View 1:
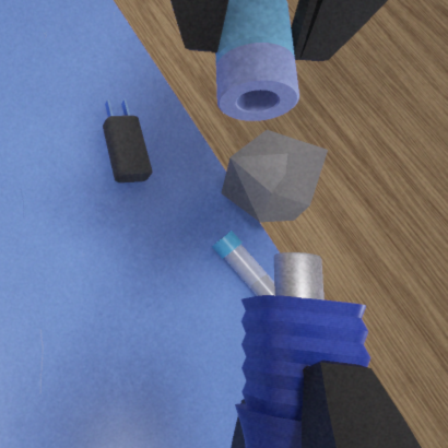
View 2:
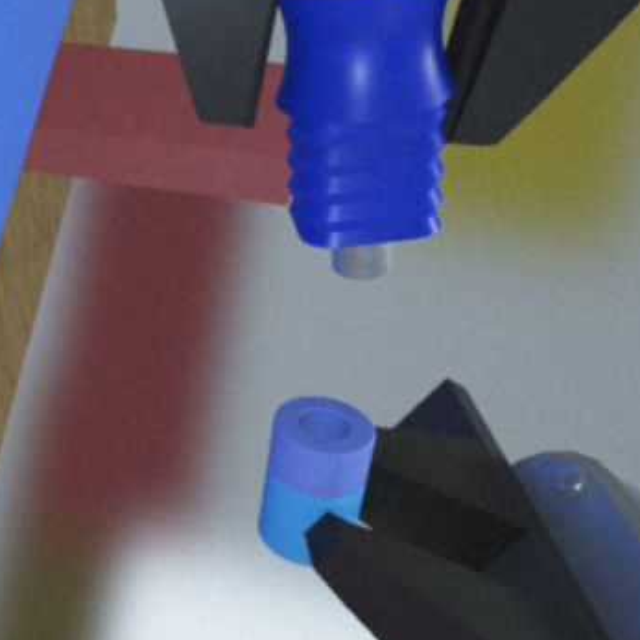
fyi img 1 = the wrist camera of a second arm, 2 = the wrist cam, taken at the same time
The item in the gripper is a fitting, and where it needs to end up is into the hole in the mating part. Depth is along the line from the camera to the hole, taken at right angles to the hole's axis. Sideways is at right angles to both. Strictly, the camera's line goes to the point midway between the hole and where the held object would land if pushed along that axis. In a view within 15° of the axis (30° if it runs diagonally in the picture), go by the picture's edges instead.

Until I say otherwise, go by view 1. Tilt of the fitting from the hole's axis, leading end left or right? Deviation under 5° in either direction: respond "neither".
neither
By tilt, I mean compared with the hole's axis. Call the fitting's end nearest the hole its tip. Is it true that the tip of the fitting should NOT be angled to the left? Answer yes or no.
no
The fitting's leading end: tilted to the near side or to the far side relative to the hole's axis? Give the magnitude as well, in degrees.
near side, 8°
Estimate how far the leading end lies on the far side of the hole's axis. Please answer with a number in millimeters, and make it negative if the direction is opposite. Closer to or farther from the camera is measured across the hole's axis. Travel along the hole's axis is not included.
2
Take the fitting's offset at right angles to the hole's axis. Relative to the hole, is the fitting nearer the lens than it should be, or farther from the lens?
Farther
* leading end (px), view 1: (297, 256)
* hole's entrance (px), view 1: (257, 101)
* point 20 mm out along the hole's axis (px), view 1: (265, 199)
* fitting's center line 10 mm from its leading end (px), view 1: (300, 320)
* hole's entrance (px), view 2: (324, 423)
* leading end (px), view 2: (360, 266)
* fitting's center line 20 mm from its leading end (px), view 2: (361, 120)
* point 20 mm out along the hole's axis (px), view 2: (345, 310)
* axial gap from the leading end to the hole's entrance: 29 mm
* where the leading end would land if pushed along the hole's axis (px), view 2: (327, 443)
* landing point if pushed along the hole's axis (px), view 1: (281, 105)
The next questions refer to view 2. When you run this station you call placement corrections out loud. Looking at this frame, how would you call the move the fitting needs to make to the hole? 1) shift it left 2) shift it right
1
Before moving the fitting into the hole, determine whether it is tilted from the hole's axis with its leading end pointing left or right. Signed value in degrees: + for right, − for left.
8
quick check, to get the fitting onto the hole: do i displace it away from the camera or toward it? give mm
away from the camera, 5 mm
